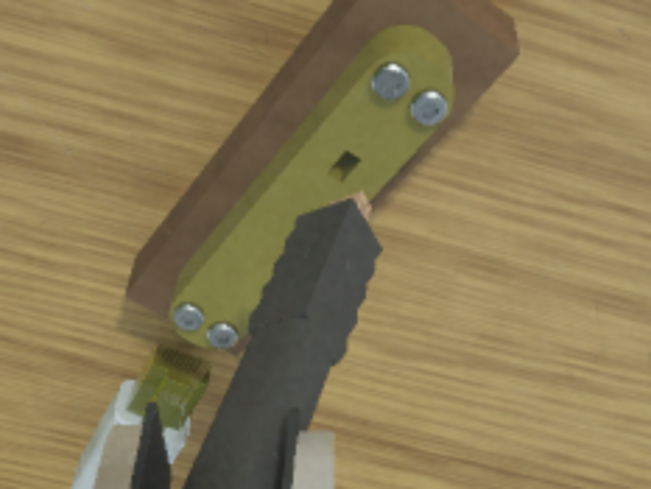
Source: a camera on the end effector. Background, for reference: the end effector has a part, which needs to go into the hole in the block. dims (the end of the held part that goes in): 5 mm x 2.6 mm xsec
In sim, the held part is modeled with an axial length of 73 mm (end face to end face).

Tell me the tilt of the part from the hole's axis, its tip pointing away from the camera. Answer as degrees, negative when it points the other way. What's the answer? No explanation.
0.9

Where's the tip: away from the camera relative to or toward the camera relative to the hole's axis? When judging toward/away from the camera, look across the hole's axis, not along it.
toward

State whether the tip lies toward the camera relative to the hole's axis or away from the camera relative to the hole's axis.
toward

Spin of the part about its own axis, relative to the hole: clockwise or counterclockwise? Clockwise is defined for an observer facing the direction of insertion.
clockwise

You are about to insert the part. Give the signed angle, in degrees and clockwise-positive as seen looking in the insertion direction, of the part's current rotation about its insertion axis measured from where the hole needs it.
+24.8°

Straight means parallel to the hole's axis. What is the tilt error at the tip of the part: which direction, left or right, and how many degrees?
Right, 11.1°

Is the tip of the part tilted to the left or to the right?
The tip is tilted to the right.
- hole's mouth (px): (343,166)
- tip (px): (351,204)
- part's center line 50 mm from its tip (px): (241,473)
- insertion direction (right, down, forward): [0.07, -0.68, 0.73]
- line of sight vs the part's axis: 35.7 degrees
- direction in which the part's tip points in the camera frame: [0.26, -0.65, 0.72]
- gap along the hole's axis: 18.2 mm
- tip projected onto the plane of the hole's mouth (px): (355,131)
